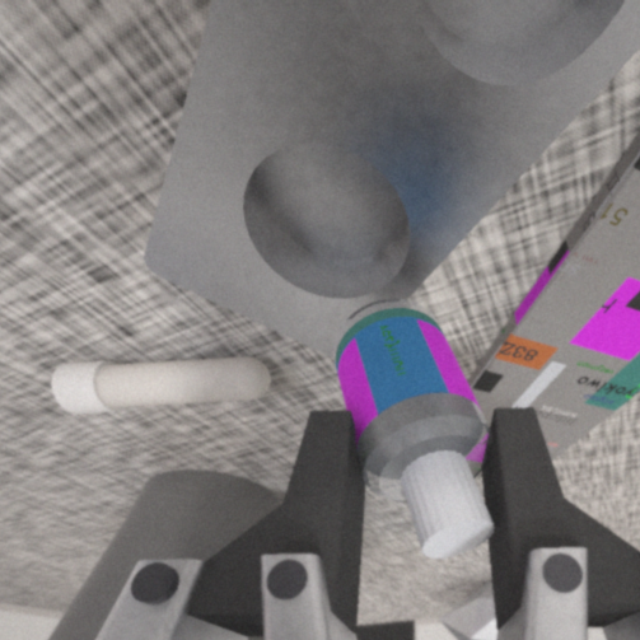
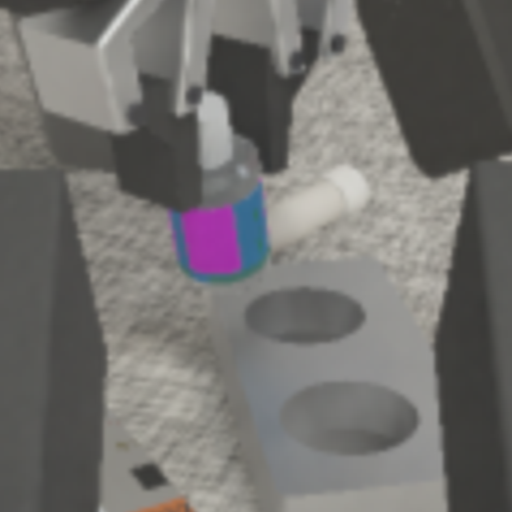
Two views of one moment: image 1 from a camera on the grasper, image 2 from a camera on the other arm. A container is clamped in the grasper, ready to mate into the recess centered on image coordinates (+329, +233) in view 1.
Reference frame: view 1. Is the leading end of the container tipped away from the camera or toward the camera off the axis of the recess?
Away
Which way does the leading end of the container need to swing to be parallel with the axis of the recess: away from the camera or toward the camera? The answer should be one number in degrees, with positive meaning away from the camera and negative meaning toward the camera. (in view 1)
-9
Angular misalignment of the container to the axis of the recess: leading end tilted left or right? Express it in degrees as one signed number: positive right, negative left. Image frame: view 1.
-14
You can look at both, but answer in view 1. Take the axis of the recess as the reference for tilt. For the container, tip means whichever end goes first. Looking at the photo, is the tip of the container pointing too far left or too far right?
It's pointing too far left.
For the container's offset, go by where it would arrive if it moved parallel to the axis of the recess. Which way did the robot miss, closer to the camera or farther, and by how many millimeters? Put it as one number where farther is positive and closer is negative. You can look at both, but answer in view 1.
+14.2 mm
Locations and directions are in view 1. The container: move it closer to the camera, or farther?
Closer
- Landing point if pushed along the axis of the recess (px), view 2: [227, 307]
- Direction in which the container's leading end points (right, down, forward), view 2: [0.08, 0.72, 0.69]
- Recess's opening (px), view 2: [304, 314]
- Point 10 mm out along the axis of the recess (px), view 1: [324, 270]
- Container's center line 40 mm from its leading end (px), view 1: [448, 511]
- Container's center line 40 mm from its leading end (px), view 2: [203, 126]
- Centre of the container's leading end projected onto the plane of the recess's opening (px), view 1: [387, 306]
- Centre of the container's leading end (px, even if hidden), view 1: [386, 341]
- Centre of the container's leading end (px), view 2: [226, 268]
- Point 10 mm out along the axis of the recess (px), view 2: [304, 275]
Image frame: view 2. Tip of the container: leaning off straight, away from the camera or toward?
Away
